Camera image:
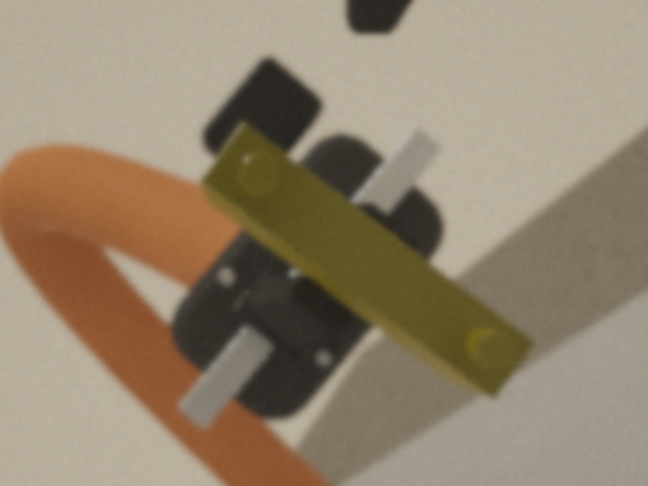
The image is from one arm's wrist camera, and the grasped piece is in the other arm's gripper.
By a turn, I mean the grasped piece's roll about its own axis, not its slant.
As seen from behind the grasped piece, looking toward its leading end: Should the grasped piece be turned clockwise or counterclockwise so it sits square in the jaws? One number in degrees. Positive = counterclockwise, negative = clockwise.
4
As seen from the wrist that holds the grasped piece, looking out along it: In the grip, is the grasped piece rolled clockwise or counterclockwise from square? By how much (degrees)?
Clockwise, 4°
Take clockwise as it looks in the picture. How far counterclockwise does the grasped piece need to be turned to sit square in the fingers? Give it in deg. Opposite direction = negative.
-4
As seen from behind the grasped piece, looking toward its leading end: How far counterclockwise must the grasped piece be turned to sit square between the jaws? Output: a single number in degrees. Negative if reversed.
4
